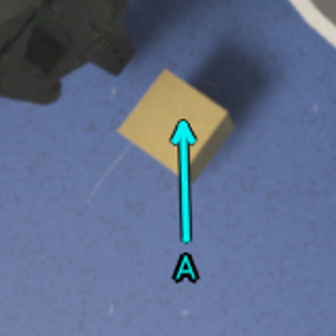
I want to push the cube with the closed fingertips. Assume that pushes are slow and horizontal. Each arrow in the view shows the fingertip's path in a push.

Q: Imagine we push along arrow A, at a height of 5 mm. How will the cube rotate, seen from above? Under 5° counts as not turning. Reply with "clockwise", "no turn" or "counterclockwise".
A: counterclockwise
